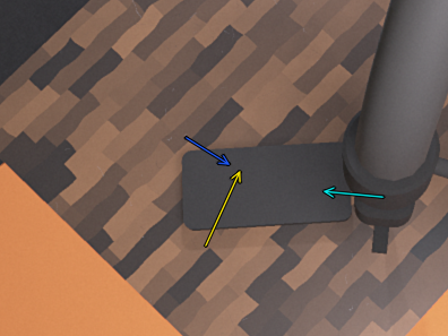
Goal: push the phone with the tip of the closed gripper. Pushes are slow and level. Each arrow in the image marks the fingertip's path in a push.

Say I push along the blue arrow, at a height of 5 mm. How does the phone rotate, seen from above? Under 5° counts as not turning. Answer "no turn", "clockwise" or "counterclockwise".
counterclockwise
